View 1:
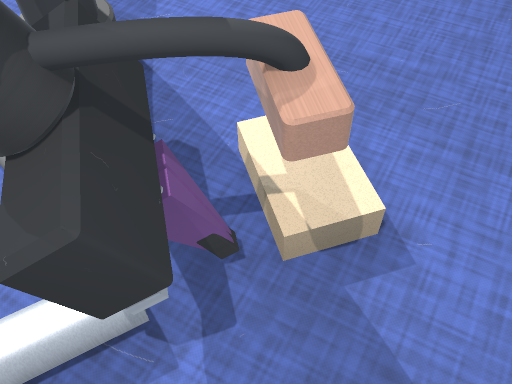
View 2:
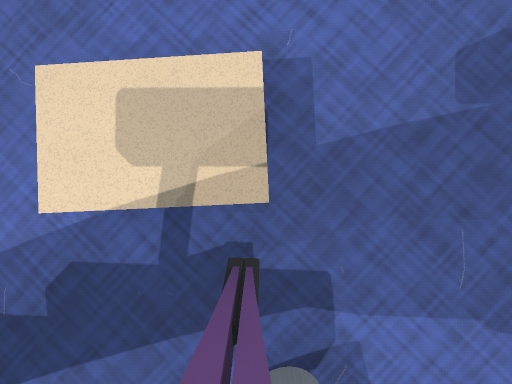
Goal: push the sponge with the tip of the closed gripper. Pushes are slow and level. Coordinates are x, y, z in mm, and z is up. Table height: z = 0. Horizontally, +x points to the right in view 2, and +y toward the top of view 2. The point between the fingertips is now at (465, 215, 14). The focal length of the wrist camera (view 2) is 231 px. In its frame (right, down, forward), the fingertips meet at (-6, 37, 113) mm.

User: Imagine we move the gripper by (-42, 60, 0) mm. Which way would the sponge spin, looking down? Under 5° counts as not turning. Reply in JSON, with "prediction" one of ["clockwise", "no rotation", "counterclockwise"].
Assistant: {"prediction": "no rotation"}

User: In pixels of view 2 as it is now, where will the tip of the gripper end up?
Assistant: (160, 146)
